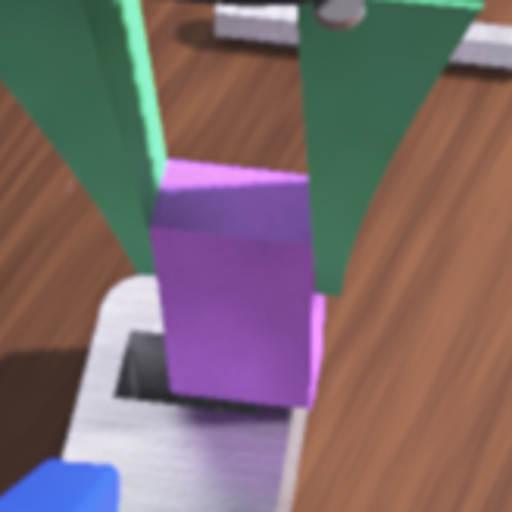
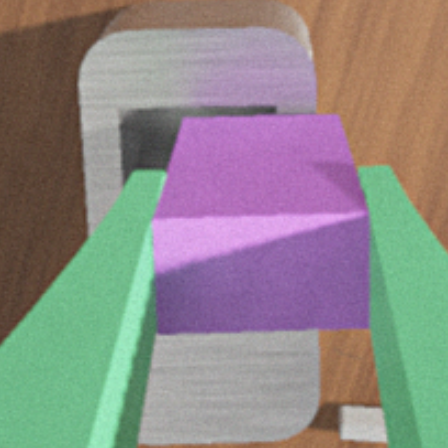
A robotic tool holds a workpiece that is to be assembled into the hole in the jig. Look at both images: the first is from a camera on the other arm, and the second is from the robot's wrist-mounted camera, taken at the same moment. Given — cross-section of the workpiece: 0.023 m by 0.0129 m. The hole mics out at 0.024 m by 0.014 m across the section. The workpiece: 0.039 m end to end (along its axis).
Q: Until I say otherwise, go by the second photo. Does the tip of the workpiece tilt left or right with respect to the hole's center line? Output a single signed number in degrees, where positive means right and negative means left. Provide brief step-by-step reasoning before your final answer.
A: Tip at (262, 158)
30 mm back along its center line: (262, 241)
If it were straight, that would be at (259, 257)
The difference has a component of 1.4 px right
At about 8.58 px/mm, that's 1.4 / 8.58 = 0.2 mm
Its tail end leans asin(0.2 / 30) = 0° that way
Answer: 0
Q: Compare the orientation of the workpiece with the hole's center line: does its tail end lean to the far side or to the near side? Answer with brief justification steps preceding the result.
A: If it were straight, the workpiece would be seen about 22° from end-on
It's seen about 18° from end-on
Its tail end leans 22 - 18 = 4° to the near side, so its tip points to the far side
Answer: Near side
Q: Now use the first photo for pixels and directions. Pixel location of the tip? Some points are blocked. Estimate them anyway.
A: (247, 369)
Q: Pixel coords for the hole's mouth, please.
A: (191, 371)
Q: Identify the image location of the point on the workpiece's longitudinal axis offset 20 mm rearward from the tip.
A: (243, 289)
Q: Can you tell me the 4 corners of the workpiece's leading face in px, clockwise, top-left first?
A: (186, 330), (321, 346), (311, 409), (171, 392)
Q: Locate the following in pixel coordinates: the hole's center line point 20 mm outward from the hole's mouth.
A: (179, 299)
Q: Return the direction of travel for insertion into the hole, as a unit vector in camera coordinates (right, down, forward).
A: [-0.02, 0.48, 0.88]
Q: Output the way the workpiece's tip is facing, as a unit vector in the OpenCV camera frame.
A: [-0.04, 0.53, 0.85]
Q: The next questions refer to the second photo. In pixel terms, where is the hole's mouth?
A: (198, 150)
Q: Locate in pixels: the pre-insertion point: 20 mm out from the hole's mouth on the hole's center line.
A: (186, 207)
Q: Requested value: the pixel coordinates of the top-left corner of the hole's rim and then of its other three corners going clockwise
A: (117, 108), (276, 104), (277, 191), (122, 195)
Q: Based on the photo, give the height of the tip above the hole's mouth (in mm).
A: 3.0
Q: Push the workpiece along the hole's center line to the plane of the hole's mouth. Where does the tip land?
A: (262, 150)
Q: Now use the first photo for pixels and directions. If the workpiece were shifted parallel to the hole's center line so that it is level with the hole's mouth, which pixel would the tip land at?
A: (248, 379)
